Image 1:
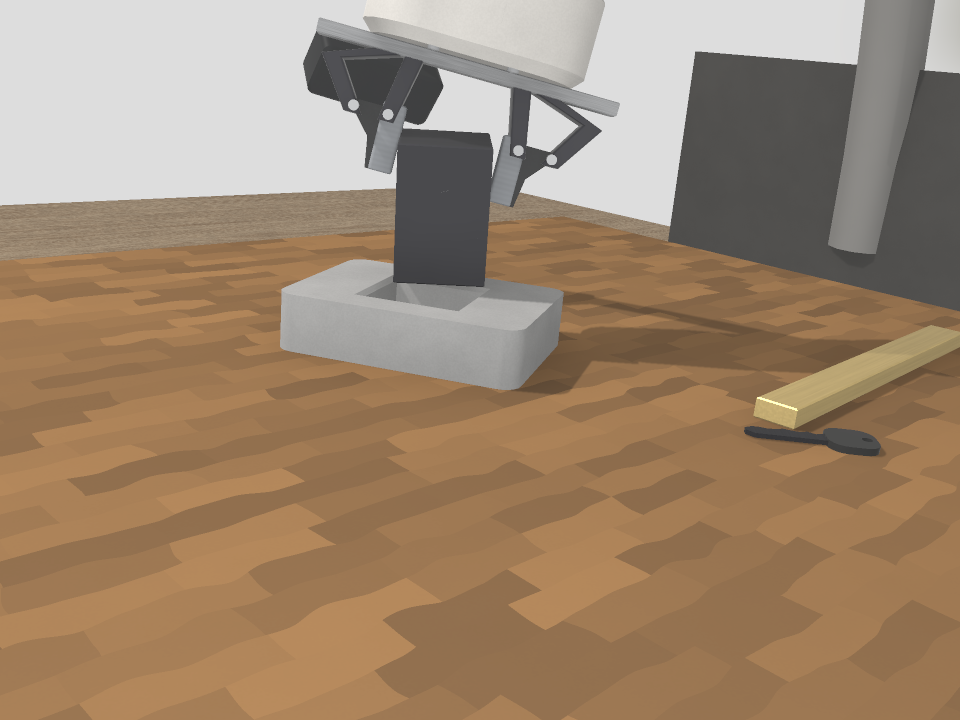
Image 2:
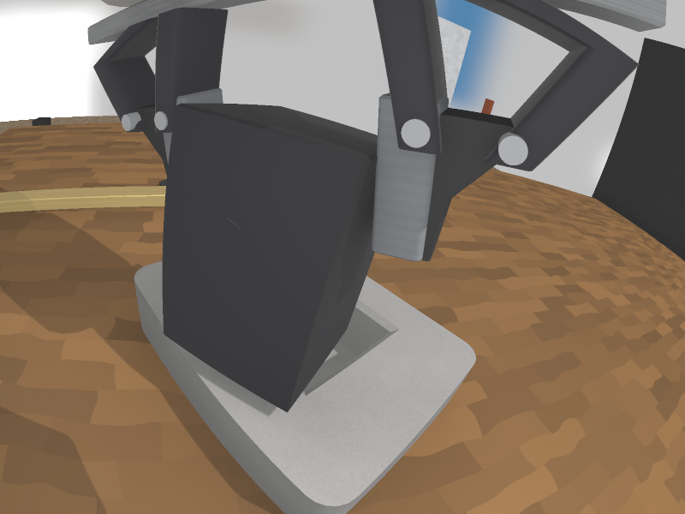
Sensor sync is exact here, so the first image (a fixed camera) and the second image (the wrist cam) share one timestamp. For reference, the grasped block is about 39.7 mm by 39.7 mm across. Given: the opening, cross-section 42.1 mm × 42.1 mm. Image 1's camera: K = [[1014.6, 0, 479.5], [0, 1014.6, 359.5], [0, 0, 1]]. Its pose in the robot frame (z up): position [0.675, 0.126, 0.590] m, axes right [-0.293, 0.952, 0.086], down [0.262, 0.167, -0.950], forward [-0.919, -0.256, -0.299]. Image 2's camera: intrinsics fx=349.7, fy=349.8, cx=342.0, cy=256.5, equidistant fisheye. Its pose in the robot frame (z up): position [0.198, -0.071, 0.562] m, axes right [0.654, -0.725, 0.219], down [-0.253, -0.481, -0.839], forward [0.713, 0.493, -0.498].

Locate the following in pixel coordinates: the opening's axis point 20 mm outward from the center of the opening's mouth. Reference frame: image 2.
(319, 268)
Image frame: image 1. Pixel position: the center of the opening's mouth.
(424, 291)
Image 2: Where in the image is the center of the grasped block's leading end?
(260, 335)
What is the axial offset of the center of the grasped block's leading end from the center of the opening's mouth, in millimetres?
4
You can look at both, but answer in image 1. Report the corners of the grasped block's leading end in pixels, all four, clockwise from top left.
(398, 258), (480, 262), (482, 287), (394, 282)
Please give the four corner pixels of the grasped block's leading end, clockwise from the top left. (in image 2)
(166, 336), (245, 281), (343, 331), (285, 411)
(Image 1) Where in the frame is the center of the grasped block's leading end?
(439, 272)
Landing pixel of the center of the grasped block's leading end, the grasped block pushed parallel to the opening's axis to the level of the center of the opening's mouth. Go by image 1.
(438, 281)
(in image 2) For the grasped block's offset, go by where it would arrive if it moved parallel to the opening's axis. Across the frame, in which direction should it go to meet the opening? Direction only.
right
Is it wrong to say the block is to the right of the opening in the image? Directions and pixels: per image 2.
Yes
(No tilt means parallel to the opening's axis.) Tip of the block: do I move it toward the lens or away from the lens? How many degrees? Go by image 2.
Away from the lens, 3.2°
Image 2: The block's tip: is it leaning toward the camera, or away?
toward
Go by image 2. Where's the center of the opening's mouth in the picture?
(308, 317)
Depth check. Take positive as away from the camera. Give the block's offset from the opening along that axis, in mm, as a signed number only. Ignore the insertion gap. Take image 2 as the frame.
-17
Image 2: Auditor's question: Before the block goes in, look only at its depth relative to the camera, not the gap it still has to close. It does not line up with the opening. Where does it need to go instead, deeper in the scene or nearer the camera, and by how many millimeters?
Deeper in the scene, 17 mm
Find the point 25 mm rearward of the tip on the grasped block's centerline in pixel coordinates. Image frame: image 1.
(441, 217)
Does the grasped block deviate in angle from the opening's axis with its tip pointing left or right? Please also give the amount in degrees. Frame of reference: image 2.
3.1° left
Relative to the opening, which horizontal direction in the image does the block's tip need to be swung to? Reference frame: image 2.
Right
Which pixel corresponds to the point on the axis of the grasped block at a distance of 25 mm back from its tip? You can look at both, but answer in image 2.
(275, 261)
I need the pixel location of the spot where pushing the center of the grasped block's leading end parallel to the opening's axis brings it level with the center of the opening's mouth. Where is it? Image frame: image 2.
(259, 345)
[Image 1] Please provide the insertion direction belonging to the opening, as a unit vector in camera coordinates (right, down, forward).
[-0.09, 0.95, 0.30]
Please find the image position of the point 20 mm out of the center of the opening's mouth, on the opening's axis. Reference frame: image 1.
(428, 246)
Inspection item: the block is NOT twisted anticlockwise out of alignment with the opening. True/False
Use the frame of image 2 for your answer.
False
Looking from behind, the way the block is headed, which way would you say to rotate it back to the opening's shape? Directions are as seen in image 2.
Clockwise.
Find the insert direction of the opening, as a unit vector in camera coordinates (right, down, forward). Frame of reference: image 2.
[-0.22, 0.84, 0.50]
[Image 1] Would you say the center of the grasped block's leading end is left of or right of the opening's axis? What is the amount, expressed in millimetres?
6 mm right
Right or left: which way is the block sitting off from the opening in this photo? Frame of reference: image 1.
right
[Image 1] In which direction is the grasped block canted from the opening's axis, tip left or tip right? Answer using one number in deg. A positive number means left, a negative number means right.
-1.5
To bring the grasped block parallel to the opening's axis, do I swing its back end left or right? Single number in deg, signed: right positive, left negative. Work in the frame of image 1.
1.5
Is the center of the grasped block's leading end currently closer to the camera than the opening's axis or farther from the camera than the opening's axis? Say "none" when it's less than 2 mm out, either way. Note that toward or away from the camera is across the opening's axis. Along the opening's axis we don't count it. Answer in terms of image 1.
farther
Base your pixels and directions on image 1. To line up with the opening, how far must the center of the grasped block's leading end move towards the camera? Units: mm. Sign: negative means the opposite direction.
21
